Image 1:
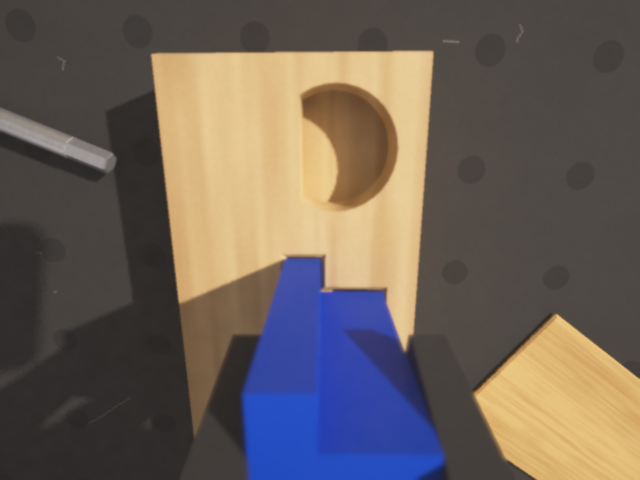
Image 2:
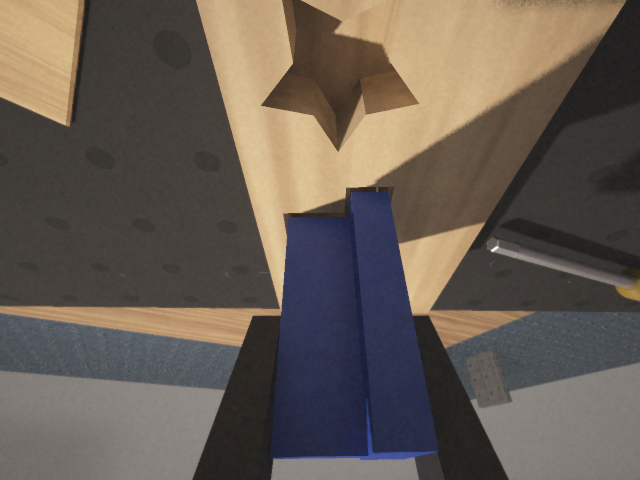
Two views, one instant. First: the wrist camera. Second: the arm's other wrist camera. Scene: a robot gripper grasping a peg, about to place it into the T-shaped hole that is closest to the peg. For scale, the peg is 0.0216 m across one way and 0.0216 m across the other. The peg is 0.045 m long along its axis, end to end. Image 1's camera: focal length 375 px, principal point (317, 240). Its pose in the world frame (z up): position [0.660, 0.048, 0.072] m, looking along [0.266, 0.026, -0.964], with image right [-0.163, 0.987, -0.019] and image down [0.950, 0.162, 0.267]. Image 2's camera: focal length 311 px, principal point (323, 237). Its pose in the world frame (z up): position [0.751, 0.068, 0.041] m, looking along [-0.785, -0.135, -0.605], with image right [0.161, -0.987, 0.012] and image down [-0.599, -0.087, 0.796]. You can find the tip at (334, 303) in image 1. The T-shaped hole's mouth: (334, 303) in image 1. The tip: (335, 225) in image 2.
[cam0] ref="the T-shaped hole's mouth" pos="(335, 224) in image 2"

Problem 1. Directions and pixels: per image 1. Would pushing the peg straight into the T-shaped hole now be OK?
Yes. It's lined up and straight, so guide it straight in.
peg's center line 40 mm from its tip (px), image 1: (342, 442)
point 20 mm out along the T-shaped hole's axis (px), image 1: (336, 352)
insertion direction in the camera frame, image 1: [0.02, -0.27, 0.96]
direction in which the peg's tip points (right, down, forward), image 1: [0.02, -0.27, 0.96]
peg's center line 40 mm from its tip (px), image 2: (344, 420)
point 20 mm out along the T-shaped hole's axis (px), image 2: (339, 302)
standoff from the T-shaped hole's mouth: 0.2 mm
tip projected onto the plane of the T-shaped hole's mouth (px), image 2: (335, 224)
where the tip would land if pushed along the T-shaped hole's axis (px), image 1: (334, 303)
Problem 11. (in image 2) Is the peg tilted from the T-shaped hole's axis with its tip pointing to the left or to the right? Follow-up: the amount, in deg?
0 degrees
